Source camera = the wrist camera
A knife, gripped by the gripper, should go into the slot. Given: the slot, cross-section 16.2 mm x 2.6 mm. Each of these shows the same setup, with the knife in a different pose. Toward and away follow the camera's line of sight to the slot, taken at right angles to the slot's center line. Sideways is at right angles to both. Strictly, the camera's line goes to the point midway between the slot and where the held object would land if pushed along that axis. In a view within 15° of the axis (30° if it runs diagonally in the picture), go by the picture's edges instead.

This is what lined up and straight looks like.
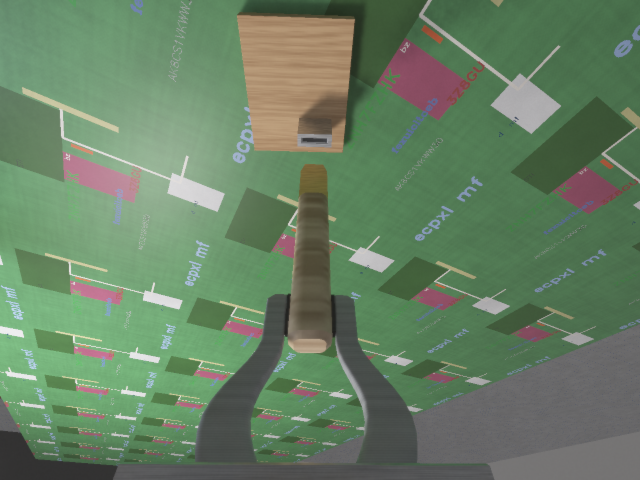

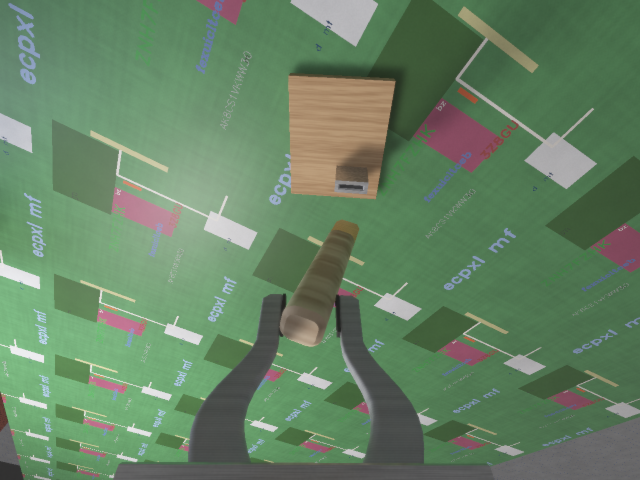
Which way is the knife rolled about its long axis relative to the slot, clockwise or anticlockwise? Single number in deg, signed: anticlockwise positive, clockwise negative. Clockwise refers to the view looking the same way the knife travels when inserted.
-10
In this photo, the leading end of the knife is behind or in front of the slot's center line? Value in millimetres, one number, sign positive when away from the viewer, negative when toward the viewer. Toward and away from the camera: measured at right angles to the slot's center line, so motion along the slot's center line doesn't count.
13
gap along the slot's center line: 23 mm

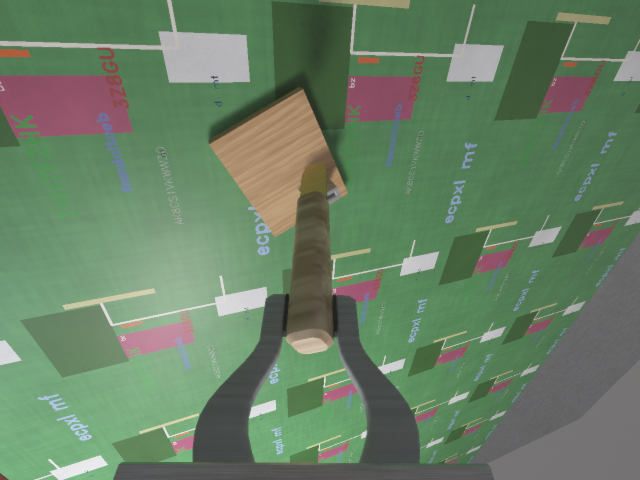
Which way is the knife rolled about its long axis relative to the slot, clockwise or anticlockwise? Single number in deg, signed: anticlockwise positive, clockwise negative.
1
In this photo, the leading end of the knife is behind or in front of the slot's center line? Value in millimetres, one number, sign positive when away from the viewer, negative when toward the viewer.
-31
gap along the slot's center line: 10 mm

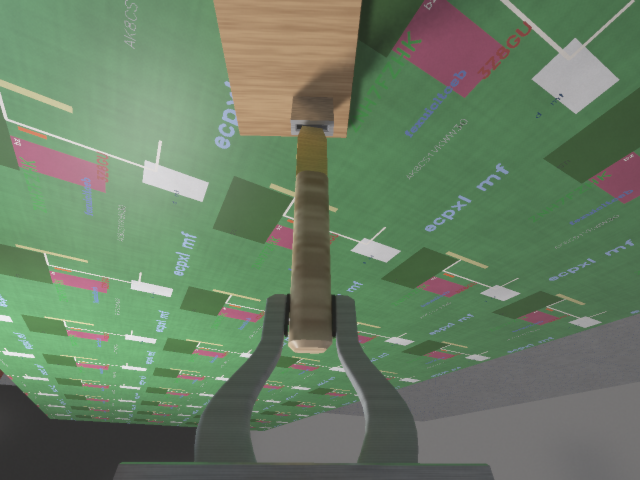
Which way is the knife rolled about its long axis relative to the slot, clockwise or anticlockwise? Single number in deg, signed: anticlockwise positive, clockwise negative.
-8
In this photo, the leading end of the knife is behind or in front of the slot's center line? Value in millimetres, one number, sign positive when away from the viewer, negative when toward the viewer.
-1
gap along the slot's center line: 0 mm

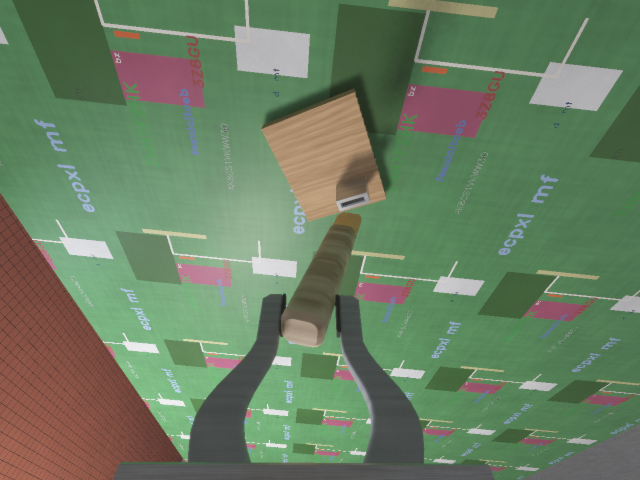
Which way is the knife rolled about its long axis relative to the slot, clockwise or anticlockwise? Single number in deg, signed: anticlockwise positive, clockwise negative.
-23
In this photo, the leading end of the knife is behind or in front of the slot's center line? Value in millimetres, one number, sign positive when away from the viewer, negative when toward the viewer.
-6
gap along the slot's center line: 22 mm

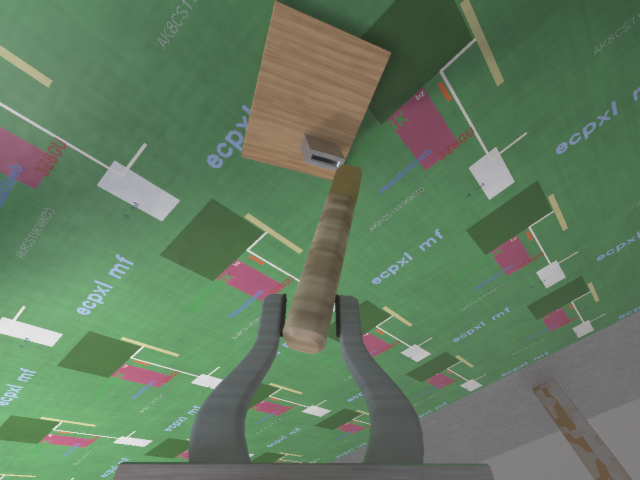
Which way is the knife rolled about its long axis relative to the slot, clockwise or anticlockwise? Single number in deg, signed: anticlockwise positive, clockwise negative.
17
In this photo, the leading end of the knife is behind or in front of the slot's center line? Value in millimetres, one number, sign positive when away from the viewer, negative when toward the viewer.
7
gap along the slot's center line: 7 mm

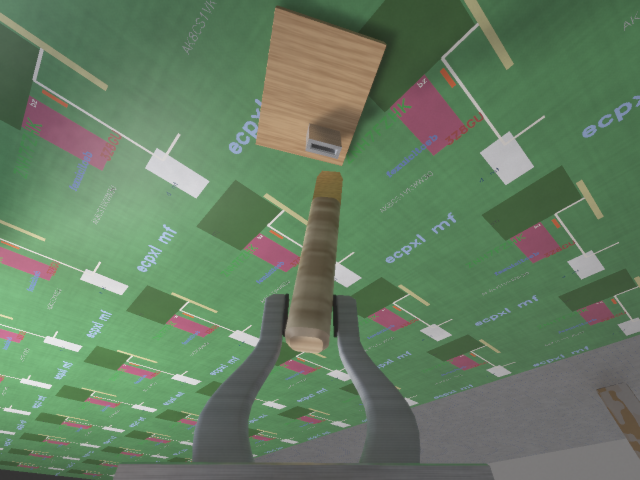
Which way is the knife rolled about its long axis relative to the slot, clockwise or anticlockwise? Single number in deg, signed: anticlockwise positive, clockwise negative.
14
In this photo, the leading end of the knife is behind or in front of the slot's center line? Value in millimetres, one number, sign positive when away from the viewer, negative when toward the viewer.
1
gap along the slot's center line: 27 mm

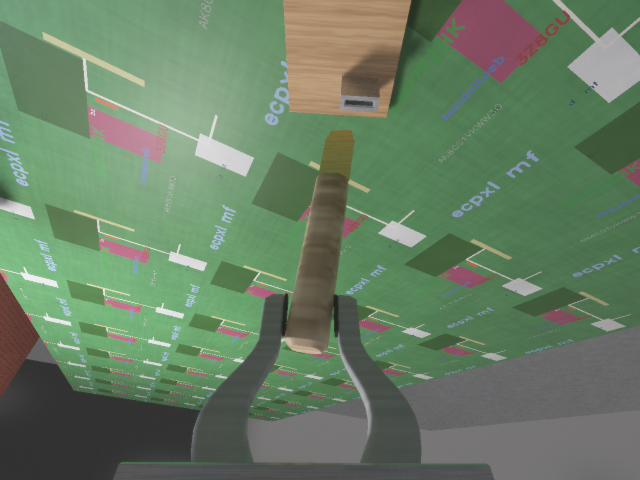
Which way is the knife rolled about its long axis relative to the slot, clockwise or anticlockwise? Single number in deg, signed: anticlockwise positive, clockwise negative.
10
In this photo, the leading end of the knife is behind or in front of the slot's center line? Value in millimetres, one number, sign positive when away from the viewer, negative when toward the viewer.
-1
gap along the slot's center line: 29 mm
